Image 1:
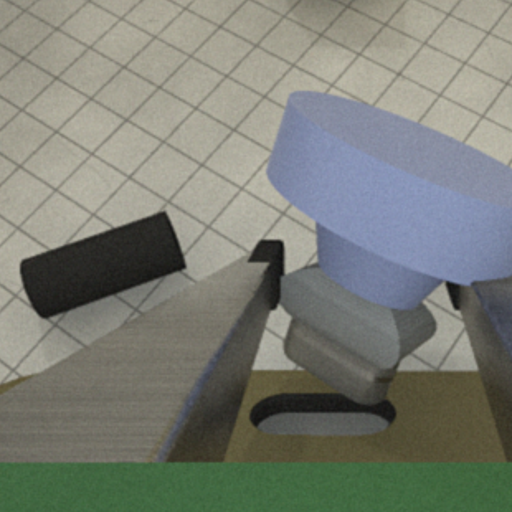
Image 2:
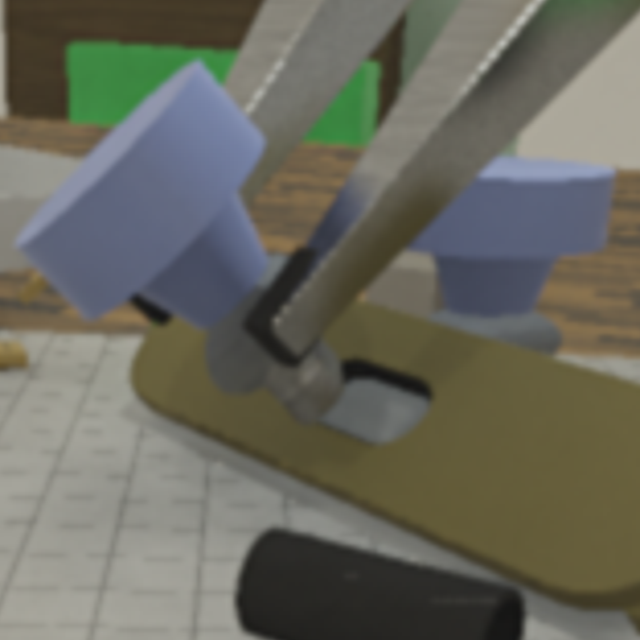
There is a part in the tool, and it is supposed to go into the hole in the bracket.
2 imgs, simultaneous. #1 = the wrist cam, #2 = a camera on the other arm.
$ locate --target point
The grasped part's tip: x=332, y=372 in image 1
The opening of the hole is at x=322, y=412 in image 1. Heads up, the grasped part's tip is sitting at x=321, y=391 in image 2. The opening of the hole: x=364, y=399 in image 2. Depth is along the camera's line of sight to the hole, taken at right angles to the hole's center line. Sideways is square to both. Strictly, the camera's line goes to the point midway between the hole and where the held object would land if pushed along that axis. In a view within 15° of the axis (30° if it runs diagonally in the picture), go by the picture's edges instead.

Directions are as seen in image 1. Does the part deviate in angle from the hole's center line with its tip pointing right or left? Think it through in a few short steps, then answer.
Tip at x=332, y=372
50 mm back along its center line: x=410, y=167
If it were straight, that would be at x=324, y=153
The difference has a component of 84.9 px right
At about 5.04 px/mm, that's 84.9 / 5.04 = 16.8 mm
Its back end leans asin(16.8 / 50) = 20° that way, so its tip points left
Answer: left

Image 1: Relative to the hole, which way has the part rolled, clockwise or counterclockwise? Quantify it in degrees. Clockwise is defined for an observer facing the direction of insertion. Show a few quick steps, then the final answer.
Across its tip, its midline runs from x=288, y=344 to x=378, y=402
Matched to the hole, that would run from x=278, y=356 to x=384, y=389
So it's rolled about 28° clockwise
Answer: 28 degrees clockwise

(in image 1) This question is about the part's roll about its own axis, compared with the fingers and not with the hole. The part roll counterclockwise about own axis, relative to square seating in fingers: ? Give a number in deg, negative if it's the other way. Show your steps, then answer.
Across its tip, its midline runs from x=288, y=344 to x=378, y=402
Square in the fingers, that would run from x=278, y=356 to x=384, y=388
So it's rolled about 30° clockwise
Answer: -30

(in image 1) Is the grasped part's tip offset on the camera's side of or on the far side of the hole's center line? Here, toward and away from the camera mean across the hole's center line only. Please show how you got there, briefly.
Image 1: tip at x=332, y=372, hole at x=322, y=412
Image 2: tip at x=321, y=391, hole at x=364, y=399
Let g be the gap along the axis, d the offset away from image 1's camera, and s the offset to the right in image 1
s ≈ 2.3 mm
In image 1 it looks 8.5 mm out along the axis: 0.83 g + 0.56 d = 8.5
In image 2 it looks -5.6 mm across the axis (right is positive): -0.89 d - 0.46 s = -5.6
Solving: g = 6.8 mm, d = 5.1 mm
Answer: far side
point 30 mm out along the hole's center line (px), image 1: x=318, y=287
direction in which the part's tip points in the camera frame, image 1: [-0.33, 0.88, 0.34]
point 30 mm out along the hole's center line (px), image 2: x=282, y=277
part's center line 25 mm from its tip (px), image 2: x=227, y=286
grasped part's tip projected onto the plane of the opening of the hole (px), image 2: x=339, y=417
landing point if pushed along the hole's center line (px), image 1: x=333, y=399

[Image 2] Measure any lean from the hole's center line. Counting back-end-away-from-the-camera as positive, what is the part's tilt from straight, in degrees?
19 degrees

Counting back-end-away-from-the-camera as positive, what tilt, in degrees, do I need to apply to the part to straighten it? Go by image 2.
-19 degrees
